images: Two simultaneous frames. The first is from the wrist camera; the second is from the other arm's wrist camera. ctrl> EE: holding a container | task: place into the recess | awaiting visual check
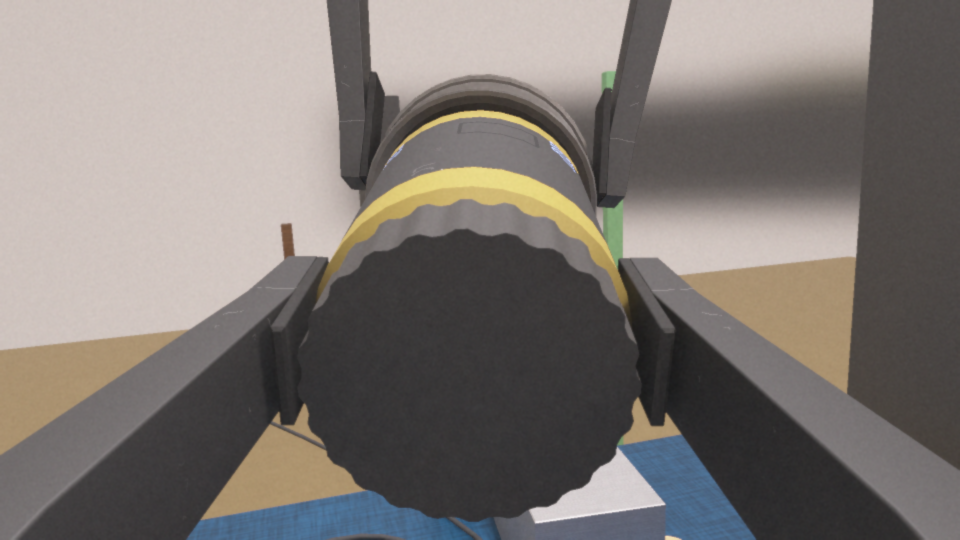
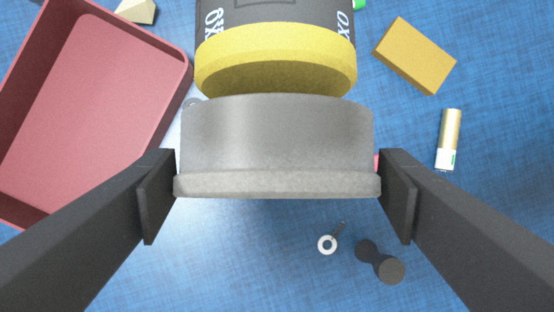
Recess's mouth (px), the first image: (480, 208)
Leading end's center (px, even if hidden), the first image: (480, 215)
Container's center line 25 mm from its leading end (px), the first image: (477, 255)
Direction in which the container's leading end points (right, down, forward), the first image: [0.02, -0.40, 0.92]
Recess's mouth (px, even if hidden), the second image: (276, 118)
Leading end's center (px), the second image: (276, 90)
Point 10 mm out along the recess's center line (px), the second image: (276, 87)
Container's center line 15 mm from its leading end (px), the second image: (275, 45)
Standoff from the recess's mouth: 9 mm
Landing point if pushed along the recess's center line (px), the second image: (276, 118)
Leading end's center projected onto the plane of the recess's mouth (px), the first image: (481, 205)
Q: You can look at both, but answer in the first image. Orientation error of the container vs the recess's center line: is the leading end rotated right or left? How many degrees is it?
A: 1 degree left
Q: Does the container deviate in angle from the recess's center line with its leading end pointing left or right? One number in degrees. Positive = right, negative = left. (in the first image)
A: -1
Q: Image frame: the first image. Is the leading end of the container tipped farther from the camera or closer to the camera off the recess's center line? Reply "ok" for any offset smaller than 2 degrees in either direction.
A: Closer
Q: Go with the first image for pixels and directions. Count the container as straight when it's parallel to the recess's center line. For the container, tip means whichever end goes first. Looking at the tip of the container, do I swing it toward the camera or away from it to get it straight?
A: Away
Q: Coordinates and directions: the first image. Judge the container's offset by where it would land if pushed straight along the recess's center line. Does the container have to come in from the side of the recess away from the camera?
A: No
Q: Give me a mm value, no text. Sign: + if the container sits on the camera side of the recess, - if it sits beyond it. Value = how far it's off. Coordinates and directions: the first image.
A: 1
